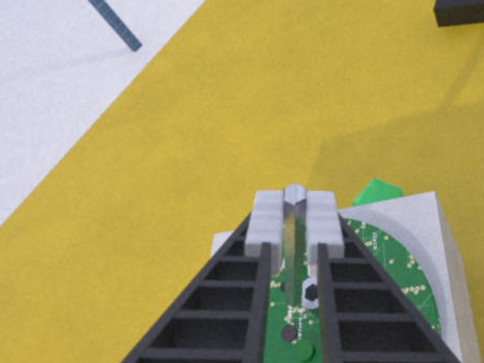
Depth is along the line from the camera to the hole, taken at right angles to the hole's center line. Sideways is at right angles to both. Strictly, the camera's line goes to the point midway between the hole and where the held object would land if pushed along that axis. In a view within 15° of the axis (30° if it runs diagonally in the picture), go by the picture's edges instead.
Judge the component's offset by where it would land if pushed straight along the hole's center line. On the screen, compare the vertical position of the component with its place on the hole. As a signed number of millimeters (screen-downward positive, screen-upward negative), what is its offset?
+6.7 mm

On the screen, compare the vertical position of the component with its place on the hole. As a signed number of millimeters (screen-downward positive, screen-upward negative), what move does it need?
-6.7 mm

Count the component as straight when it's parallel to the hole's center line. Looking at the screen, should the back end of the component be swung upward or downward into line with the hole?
downward

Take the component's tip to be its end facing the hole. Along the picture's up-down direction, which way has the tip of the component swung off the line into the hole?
Downward

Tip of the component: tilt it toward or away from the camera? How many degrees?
Toward, 19°

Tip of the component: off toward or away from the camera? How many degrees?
Away, 19°
